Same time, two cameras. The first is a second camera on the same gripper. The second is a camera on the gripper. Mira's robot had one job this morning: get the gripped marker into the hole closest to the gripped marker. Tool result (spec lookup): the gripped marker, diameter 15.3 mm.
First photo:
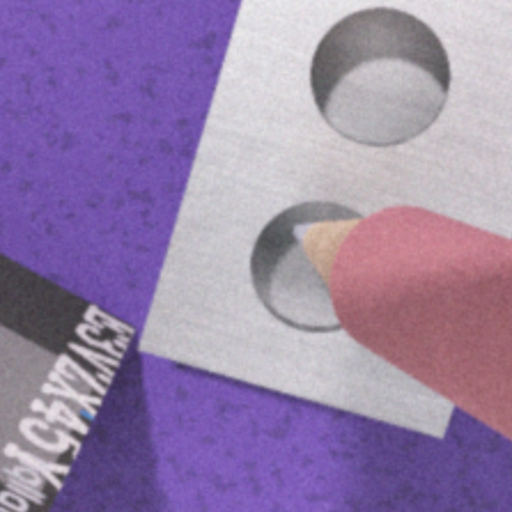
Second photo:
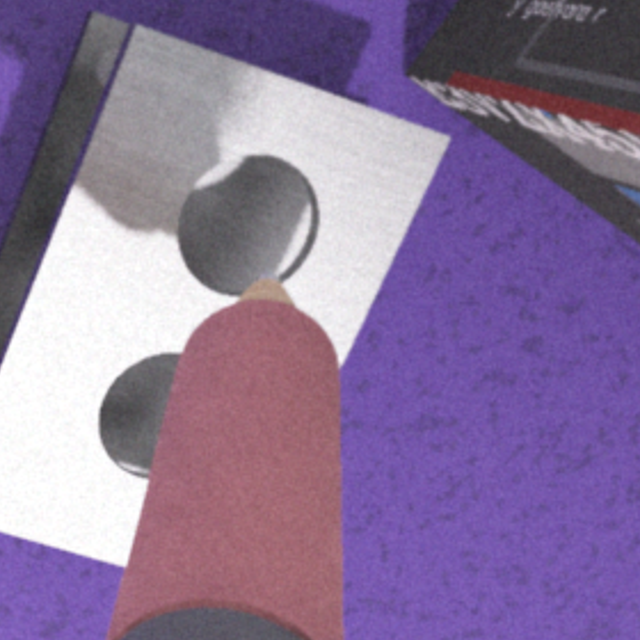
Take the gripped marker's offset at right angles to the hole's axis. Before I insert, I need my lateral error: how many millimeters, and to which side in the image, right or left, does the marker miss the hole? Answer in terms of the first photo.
3 mm, left

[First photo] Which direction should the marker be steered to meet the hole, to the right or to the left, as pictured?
It should be steered to the right.

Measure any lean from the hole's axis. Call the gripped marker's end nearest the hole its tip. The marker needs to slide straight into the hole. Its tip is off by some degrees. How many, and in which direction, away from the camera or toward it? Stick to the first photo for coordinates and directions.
7 degrees, away from the camera.

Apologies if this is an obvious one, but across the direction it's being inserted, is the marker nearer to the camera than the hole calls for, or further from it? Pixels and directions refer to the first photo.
nearer

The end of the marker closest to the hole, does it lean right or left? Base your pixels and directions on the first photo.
It leans left.
